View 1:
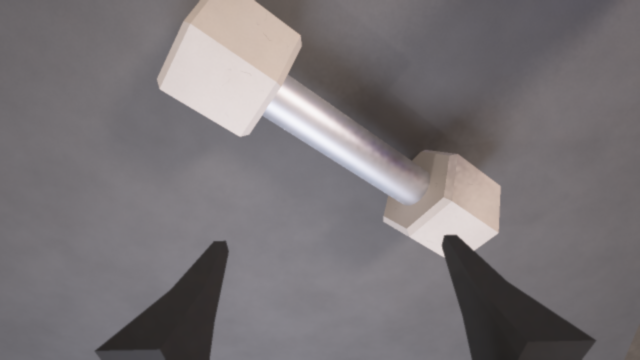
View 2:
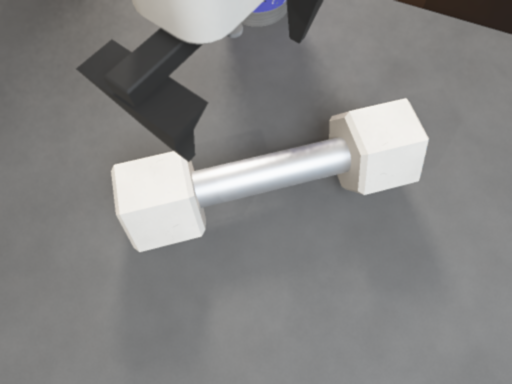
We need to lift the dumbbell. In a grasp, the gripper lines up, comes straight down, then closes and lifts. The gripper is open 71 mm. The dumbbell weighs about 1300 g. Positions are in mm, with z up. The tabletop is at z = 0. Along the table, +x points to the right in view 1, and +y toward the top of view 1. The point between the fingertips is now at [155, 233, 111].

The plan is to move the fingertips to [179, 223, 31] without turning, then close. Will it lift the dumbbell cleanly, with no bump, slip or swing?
No.
